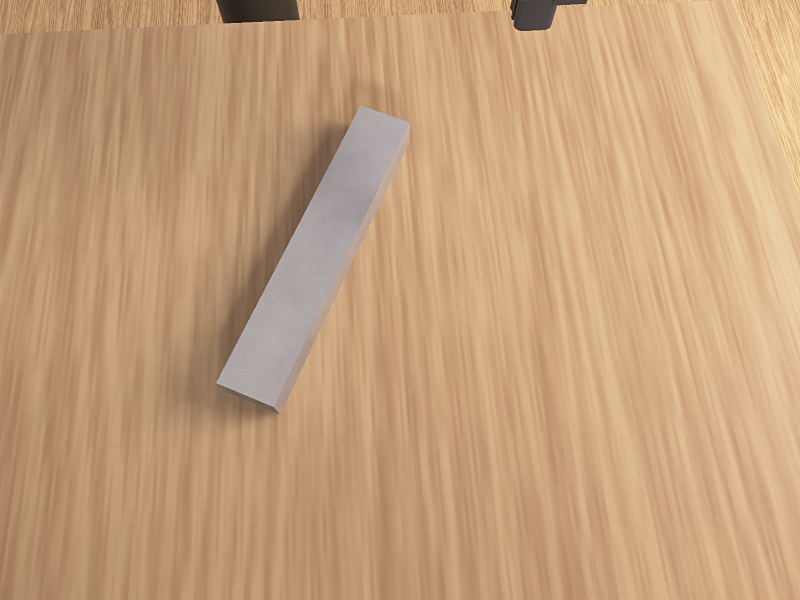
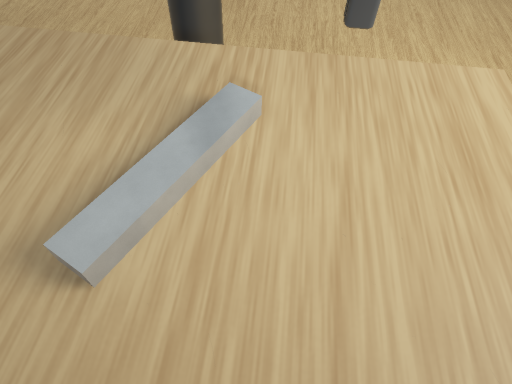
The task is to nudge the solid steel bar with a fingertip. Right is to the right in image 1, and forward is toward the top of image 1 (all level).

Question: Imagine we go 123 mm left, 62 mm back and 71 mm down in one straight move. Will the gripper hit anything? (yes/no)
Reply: yes
